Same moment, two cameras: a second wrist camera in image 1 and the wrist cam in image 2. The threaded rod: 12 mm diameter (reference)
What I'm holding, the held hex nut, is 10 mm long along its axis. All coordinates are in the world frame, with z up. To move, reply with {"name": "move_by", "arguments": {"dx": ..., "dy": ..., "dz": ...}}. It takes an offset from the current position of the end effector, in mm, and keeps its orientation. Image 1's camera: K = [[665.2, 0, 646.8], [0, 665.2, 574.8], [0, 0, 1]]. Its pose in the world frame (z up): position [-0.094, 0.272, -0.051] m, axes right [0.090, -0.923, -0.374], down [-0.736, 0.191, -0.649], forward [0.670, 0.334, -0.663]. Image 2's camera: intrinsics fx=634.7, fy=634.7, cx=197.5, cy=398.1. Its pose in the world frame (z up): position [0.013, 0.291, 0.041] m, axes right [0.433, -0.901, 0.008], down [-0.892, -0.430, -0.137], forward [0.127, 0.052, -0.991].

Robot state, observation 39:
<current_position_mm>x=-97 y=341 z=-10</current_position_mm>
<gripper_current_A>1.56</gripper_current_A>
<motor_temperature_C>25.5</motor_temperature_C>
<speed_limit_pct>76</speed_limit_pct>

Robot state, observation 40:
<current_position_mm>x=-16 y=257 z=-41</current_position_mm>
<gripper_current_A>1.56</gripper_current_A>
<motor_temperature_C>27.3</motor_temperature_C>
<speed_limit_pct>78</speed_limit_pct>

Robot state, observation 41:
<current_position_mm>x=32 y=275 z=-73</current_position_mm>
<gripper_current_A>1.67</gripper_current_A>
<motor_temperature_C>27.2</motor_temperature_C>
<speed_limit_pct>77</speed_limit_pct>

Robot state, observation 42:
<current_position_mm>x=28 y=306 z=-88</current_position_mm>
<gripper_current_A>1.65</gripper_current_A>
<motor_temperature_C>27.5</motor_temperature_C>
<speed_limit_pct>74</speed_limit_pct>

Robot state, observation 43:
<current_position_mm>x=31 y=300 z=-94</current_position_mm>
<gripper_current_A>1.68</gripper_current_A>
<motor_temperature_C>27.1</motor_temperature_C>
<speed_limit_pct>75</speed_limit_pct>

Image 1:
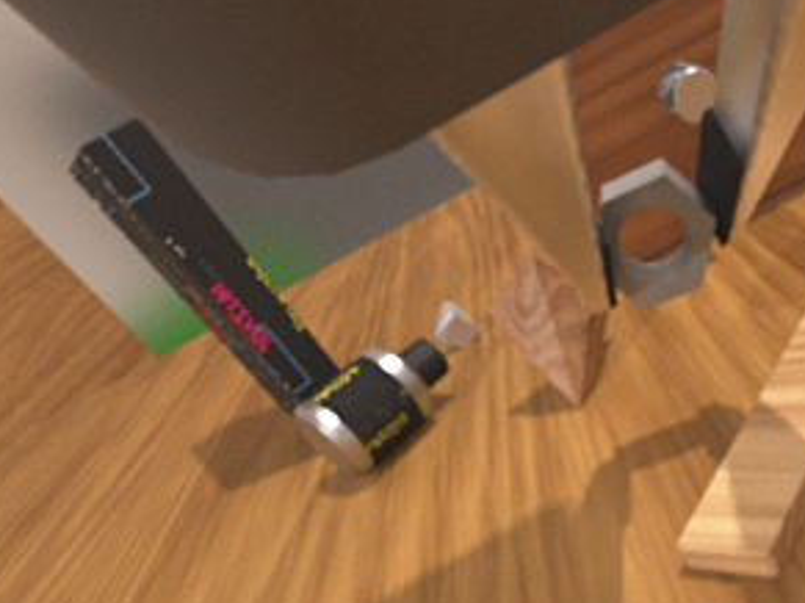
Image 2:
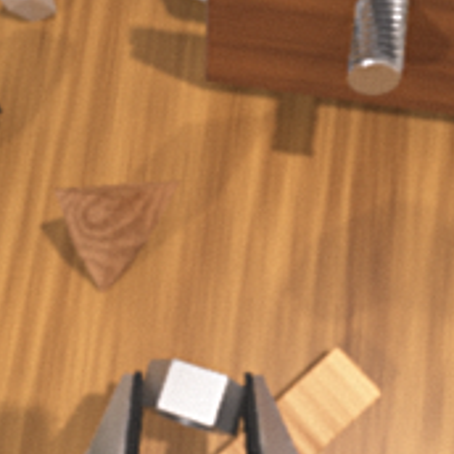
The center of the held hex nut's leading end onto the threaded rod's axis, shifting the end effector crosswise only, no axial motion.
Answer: {"name": "move_by", "arguments": {"dx": 9, "dy": -28, "dz": 2}}

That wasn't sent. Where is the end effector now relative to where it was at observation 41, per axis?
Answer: x=-1 y=25 z=-21
